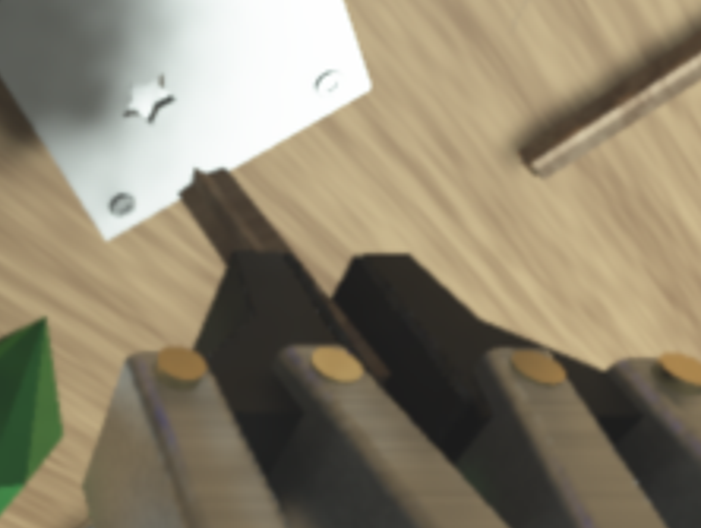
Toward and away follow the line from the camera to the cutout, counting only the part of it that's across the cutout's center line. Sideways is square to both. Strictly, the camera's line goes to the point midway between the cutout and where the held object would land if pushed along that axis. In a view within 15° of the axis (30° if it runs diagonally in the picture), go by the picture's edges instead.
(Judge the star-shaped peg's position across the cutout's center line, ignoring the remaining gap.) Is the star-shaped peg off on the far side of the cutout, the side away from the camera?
Yes

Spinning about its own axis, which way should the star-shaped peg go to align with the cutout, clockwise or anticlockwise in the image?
It should go anticlockwise.

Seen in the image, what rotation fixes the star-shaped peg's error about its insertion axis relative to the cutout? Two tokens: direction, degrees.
anticlockwise 17.7
